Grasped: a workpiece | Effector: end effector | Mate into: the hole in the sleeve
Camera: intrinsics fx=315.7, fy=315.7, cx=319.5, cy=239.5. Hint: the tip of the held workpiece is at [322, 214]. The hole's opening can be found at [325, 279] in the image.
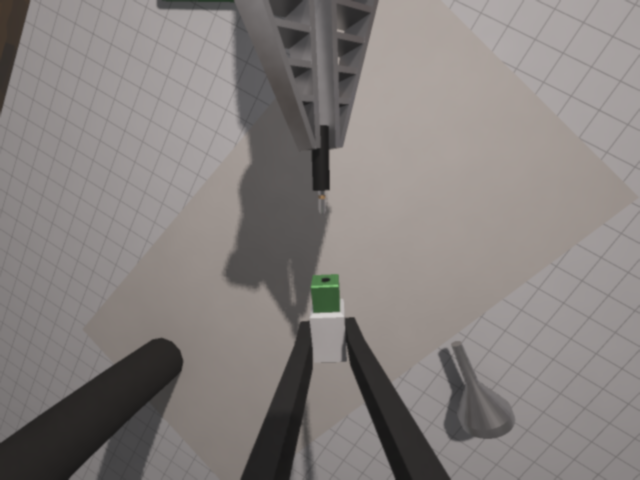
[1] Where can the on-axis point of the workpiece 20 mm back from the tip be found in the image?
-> [320, 173]
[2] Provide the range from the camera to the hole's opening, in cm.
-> 13.8 cm
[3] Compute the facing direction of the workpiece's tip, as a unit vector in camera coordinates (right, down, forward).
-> [0.03, 0.98, 0.22]
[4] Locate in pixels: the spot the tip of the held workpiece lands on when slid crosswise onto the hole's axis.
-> [321, 231]
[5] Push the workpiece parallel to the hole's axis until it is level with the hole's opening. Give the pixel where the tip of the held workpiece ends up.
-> [325, 254]
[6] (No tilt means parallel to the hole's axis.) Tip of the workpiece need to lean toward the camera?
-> No
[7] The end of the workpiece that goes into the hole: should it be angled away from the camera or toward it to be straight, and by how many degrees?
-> Away from the camera, 6°
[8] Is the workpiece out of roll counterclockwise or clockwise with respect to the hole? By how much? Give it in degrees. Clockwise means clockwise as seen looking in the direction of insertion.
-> Hard to tell from this view: probably between 18° counterclockwise and 78° counterclockwise. A closer look or another angle would help.
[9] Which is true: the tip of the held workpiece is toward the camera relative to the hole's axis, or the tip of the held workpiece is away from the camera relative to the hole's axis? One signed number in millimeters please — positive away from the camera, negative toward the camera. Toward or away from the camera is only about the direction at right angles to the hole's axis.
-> 30.6
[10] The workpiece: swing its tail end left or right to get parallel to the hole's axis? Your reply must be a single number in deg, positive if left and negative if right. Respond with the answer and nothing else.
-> 3
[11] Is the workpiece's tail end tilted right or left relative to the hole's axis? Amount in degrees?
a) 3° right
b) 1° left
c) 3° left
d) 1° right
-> a
